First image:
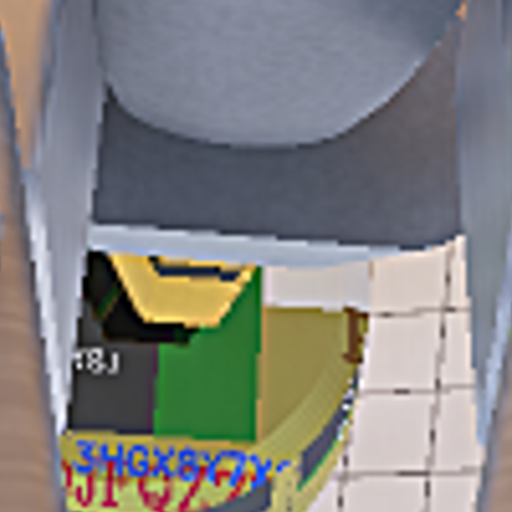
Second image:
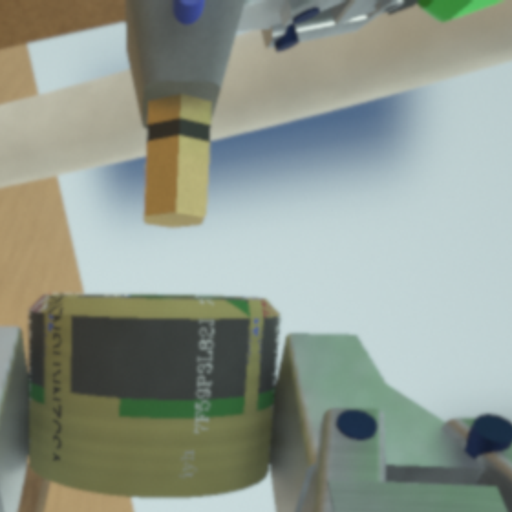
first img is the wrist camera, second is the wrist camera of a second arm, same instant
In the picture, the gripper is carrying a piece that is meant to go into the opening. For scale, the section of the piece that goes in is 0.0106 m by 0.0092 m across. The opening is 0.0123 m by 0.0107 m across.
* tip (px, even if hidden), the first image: [181, 265]
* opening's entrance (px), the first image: [152, 276]
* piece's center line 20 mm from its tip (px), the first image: [216, 162]
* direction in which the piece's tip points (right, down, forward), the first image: [-0.07, 0.41, 0.91]
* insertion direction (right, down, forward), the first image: [0.07, 0.42, 0.90]
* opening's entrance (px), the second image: [151, 295]
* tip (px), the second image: [174, 220]
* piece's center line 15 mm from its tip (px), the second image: [178, 118]
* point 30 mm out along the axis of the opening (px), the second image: [159, 79]
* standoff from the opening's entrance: 1.12 cm
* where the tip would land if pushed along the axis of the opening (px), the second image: [170, 295]
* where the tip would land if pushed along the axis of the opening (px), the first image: [186, 314]
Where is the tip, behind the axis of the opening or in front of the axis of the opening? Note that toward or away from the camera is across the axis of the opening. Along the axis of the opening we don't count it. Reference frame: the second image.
behind
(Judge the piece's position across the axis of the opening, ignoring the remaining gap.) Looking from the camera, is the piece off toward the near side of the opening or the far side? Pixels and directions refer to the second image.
Far side
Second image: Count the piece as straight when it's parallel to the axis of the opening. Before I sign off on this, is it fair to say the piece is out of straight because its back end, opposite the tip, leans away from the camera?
Yes
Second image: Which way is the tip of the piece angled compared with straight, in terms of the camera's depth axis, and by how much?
Toward the camera, 8°
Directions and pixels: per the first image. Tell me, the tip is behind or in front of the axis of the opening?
in front
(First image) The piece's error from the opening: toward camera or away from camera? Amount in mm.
Toward camera, 3.5 mm.
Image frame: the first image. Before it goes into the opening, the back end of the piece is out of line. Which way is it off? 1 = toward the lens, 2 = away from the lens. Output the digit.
1
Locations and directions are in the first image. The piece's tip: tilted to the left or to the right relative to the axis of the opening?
left
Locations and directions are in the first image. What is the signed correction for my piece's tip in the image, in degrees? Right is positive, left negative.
8°
